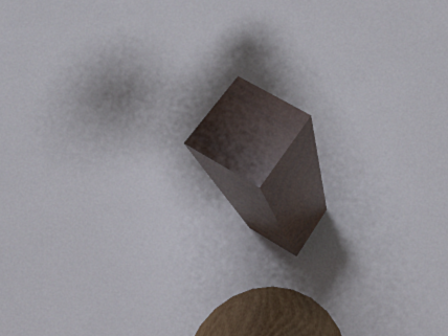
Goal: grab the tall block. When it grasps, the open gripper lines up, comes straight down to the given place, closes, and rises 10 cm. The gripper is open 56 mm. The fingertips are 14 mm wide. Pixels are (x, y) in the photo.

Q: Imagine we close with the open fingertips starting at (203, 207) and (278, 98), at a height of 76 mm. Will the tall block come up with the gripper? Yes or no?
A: Yes
